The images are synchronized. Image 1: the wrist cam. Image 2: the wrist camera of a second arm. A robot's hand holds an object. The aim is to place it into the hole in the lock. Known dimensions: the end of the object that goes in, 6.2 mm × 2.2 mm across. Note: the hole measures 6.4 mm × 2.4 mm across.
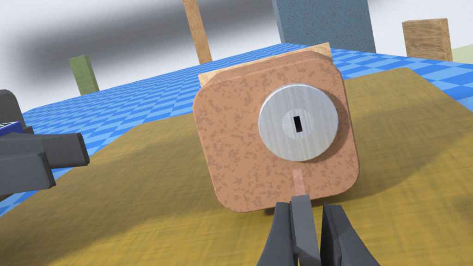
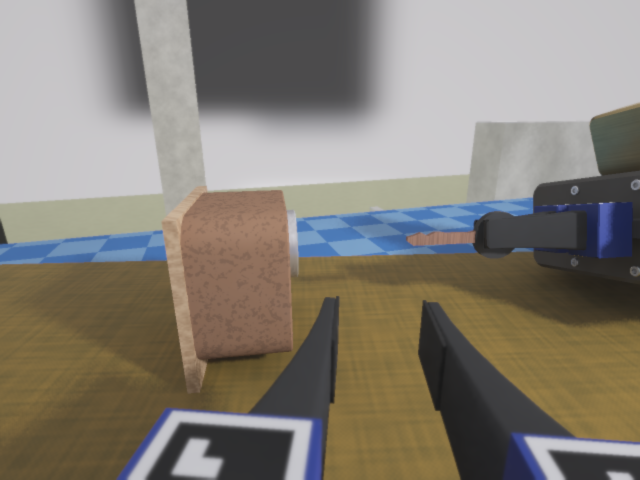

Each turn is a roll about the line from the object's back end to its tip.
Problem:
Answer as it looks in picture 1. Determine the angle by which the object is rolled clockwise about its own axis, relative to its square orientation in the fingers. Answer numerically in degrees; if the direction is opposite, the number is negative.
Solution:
-11
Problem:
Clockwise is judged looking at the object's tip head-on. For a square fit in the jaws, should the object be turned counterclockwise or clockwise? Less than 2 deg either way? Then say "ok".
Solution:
Counterclockwise
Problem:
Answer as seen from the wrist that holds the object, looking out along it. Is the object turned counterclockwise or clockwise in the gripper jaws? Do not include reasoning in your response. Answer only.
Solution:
Counterclockwise
